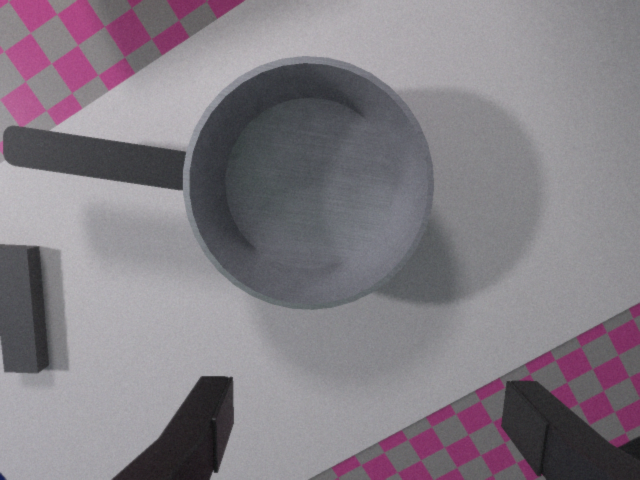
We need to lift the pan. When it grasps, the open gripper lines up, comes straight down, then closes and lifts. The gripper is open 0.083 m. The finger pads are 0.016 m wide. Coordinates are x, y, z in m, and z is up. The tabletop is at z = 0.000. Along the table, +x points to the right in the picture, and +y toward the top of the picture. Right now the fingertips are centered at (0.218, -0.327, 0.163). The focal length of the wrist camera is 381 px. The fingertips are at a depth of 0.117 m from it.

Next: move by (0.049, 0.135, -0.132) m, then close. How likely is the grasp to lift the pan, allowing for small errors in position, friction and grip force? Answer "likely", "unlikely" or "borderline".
unlikely

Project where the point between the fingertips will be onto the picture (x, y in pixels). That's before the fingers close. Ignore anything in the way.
(427, 56)

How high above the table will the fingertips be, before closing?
0.030 m
